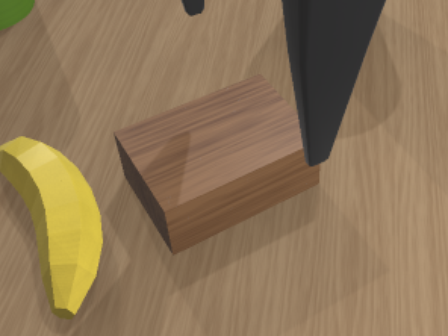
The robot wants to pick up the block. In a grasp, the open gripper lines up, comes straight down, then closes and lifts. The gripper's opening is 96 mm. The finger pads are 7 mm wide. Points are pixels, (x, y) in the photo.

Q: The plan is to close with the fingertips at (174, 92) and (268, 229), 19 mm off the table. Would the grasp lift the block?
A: Yes
